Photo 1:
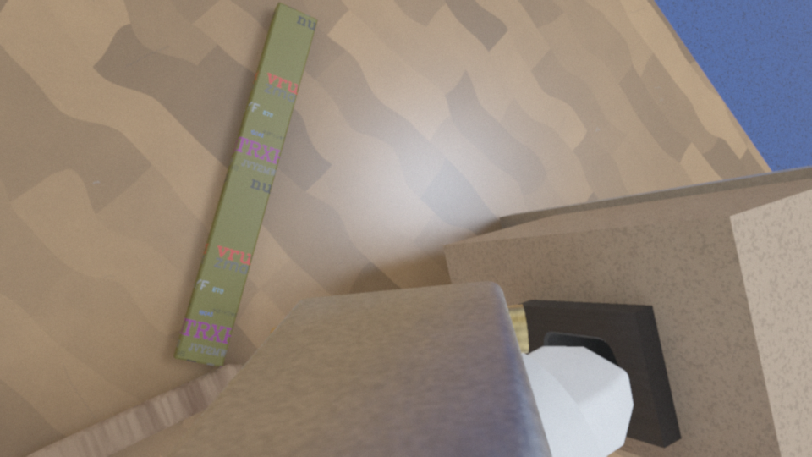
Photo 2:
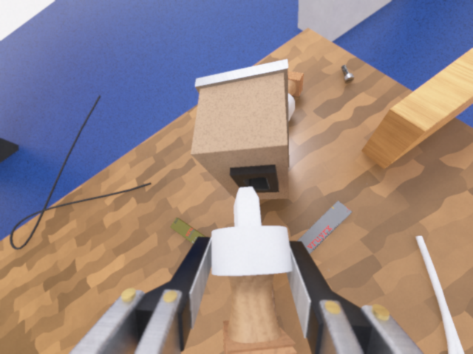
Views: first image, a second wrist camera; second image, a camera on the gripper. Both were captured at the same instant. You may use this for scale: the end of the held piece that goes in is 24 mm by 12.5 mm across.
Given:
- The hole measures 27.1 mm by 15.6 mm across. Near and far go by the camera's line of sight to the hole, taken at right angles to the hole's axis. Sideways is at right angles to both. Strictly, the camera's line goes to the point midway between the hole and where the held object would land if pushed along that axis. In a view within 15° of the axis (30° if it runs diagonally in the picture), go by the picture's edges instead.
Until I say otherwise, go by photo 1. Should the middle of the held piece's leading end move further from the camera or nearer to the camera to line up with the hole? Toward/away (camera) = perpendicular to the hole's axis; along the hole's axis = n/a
further

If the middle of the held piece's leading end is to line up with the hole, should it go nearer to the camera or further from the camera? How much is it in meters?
0.020 m further

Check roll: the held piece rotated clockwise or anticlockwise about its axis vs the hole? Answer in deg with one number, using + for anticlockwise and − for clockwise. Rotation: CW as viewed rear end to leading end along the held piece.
-22

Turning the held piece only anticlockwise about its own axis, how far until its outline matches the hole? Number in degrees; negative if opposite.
+22
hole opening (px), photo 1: [580, 367]
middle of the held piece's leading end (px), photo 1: [602, 374]
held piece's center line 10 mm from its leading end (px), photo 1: [568, 394]
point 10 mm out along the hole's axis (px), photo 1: [549, 381]
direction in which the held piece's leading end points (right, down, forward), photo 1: [0.84, -0.30, 0.45]
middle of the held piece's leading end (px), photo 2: [244, 191]
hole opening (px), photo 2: [257, 184]
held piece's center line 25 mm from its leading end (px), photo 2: [246, 231]
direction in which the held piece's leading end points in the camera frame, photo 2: [-0.04, -0.93, 0.36]
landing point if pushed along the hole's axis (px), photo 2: [244, 175]
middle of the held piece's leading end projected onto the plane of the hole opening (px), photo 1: [639, 357]

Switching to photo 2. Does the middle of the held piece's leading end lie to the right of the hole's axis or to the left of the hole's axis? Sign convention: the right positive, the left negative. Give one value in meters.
-0.009
